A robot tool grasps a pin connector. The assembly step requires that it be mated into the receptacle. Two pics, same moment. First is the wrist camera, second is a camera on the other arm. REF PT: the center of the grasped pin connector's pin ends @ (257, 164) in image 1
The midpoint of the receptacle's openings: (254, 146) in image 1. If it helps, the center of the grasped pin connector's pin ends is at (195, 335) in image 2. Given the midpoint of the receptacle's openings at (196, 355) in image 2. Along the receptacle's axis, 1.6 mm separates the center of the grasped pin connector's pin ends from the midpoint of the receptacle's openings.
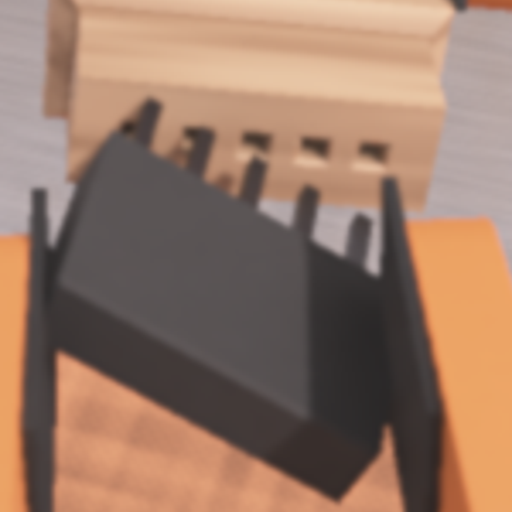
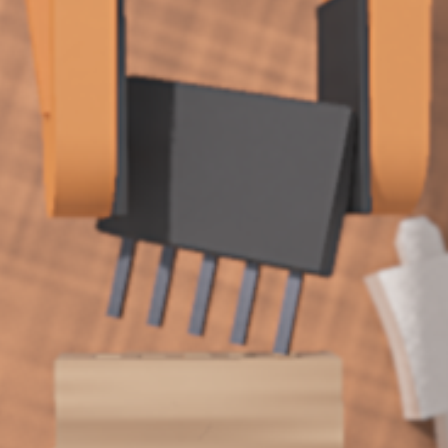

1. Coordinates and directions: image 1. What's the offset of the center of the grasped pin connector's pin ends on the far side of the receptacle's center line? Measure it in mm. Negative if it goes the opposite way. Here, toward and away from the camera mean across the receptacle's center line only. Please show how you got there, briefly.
Image 1: leading end at (257, 164), receptacle at (254, 146)
Image 2: leading end at (195, 335), receptacle at (196, 355)
Let g be the gap along the axis, d the offset away from image 1's camera, and s the offset to the right in image 1
s ≈ 0.1 mm
In image 1 it looks 1.0 mm out along the axis: 0.59 g + 0.81 d = 1.0
In image 2 it looks 1.6 mm out along the axis: 1.0 g + 0.08 d - 0.02 s = 1.6
Solving: g = 1.6 mm, d = 0.1 mm
Answer: +0.1
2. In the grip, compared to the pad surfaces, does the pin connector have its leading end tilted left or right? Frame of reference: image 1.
right
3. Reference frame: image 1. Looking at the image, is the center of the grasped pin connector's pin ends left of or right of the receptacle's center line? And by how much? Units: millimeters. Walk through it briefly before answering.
Leading end at (257, 164), receptacle at (254, 146)
Gap along the axis ≈ 1.6 mm
Pushed straight in, it lands at (255, 147)
Its miss has a component of 0.9 px right
Scale that way ≈ 17.0 px/mm
Offset = 0.9 / 17.0 = 0.1 mm
Answer: right, 0.1 mm
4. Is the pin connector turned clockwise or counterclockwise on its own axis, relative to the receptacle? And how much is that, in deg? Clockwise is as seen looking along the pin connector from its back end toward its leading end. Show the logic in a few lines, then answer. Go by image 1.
Across its leading end, its midline runs from (144, 101) to (369, 226)
Matched to the receptacle, that would run from (131, 136) to (385, 191)
So it's rolled about 21° clockwise
Answer: clockwise, 21°
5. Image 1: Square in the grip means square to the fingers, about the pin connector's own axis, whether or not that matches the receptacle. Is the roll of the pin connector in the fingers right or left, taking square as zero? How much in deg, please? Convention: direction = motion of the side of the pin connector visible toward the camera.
right, 29°
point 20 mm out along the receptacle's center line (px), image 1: (280, 384)
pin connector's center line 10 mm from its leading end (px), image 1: (229, 275)
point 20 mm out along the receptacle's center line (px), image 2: (194, 99)
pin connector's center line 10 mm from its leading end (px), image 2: (220, 209)
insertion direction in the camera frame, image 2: [0.01, 1.00, -0.03]
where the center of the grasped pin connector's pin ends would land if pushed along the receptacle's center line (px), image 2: (195, 355)
